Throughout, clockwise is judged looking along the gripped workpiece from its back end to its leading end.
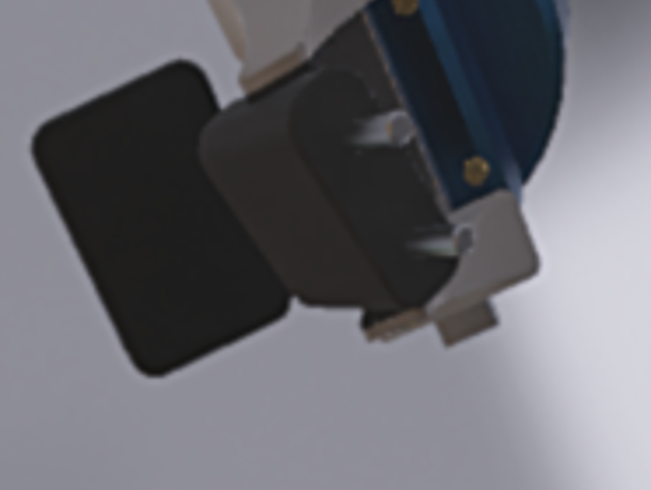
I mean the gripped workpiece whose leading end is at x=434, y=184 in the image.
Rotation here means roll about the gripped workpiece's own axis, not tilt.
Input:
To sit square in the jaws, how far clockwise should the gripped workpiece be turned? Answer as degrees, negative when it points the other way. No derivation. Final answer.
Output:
-8.4
